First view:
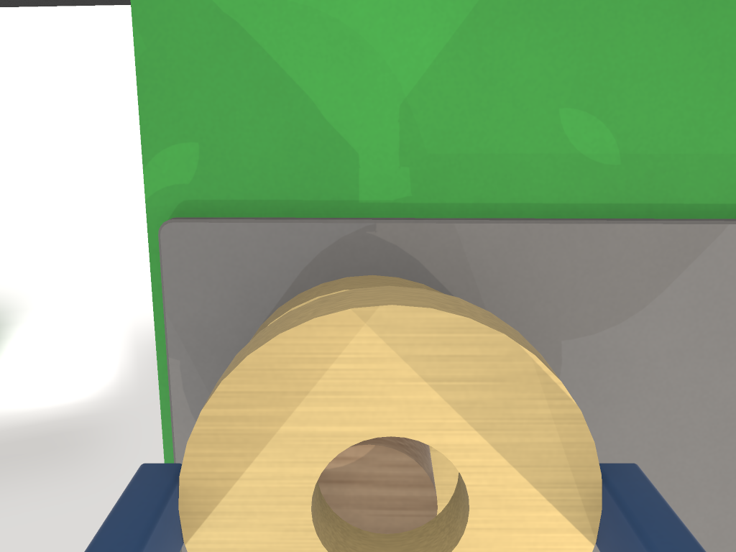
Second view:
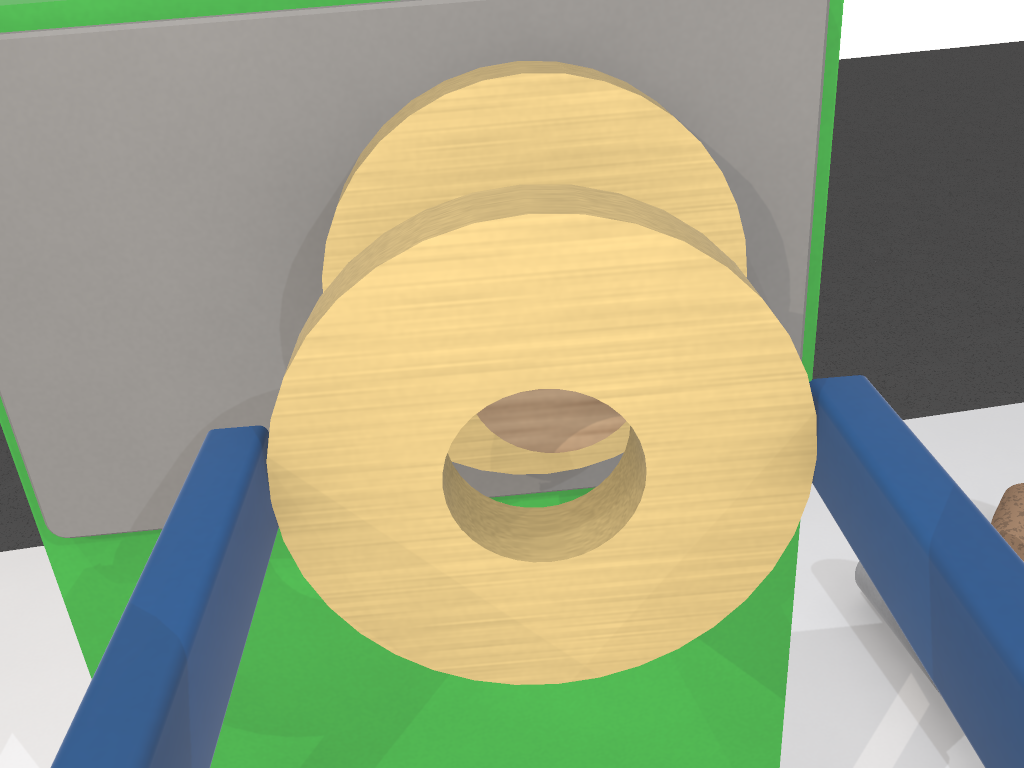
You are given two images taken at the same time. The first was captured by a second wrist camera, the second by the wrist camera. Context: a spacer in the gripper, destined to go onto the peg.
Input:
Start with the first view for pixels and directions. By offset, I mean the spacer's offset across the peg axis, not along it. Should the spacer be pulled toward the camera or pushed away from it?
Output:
pushed
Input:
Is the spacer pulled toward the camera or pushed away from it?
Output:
pulled
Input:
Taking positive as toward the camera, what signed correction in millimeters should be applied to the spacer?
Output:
-6 mm
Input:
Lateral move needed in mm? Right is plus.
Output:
-2 mm
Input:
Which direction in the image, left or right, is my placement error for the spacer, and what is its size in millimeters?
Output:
Right, 2 mm
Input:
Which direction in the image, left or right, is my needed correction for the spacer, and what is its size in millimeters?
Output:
Left, 2 mm
